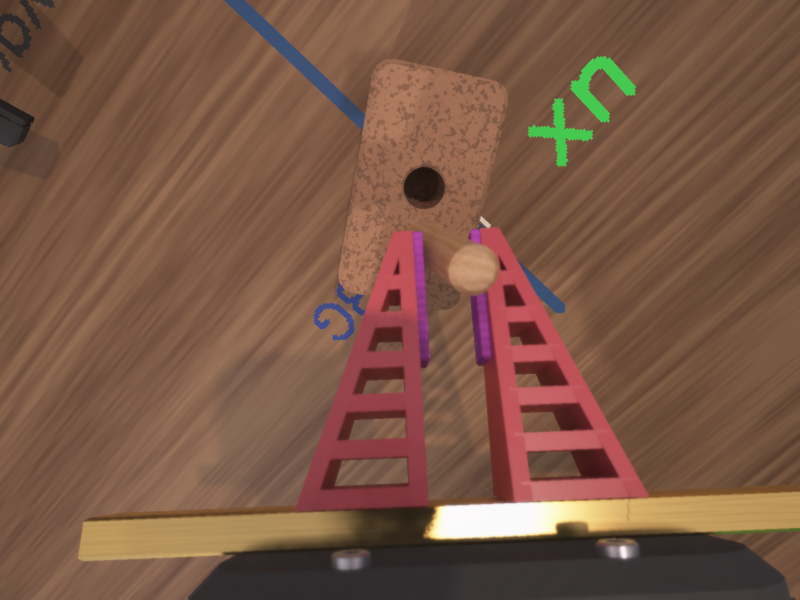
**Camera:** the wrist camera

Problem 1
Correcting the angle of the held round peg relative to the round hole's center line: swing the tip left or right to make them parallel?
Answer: right

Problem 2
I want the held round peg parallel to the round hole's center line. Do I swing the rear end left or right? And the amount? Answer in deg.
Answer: 9° left

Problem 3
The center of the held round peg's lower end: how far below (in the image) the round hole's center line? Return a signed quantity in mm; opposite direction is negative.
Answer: 11

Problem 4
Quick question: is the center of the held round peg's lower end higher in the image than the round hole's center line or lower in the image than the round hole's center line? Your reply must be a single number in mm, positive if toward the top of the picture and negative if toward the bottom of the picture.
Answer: -11

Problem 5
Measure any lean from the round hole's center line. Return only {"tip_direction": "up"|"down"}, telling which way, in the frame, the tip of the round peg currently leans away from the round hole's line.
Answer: {"tip_direction": "down"}

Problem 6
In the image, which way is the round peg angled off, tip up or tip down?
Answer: Tip down

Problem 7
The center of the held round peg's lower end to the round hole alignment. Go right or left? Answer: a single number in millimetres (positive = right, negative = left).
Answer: 1

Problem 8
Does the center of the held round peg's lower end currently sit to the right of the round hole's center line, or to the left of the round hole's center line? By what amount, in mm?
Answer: 1 mm left
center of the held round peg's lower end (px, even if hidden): [421, 238]
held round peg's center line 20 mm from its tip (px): [442, 251]
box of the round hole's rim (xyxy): [403, 167, 444, 209]
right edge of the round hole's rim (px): [445, 188]
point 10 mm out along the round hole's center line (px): [426, 191]
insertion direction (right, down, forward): [0.00, -0.28, 0.96]
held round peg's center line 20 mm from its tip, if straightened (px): [426, 255]
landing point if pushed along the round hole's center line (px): [420, 234]
